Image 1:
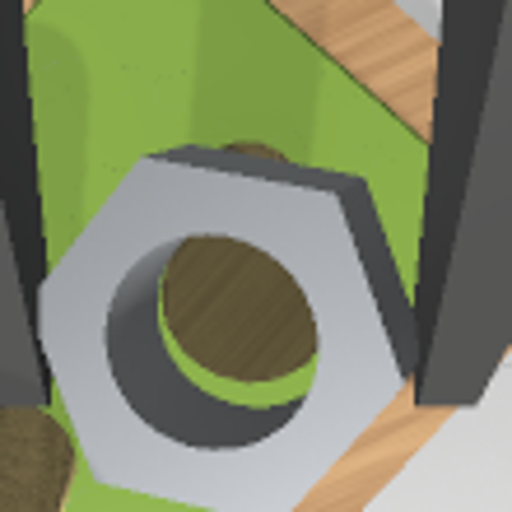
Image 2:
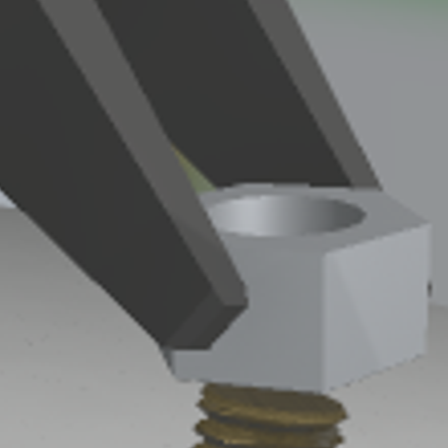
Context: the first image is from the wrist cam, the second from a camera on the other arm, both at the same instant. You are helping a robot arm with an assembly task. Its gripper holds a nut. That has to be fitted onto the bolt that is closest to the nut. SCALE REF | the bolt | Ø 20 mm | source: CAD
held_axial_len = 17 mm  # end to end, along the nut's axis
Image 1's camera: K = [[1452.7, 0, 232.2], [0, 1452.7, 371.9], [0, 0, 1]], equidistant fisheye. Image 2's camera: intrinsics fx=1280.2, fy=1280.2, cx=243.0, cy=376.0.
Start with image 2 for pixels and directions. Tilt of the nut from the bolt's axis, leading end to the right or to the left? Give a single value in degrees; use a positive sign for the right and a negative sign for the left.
9
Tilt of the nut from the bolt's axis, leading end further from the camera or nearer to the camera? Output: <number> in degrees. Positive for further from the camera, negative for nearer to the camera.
11
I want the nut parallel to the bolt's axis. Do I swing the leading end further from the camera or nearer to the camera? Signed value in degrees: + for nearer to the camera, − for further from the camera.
11
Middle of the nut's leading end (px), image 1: (252,310)
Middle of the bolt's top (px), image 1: (250,297)
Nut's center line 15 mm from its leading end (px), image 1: (215,339)
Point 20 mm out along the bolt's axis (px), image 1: (253,340)
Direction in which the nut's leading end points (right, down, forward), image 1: [0.24, -0.22, 0.94]
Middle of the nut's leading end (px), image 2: (283,343)
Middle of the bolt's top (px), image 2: (274,395)
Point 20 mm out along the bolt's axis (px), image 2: (299,243)
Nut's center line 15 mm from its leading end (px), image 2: (282,230)
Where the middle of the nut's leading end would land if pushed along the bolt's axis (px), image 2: (274,395)
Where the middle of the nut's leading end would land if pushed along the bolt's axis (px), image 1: (251,297)
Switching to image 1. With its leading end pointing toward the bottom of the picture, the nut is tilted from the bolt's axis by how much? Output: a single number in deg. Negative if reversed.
1
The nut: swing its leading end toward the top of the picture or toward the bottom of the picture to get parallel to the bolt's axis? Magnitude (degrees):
Up, 1°
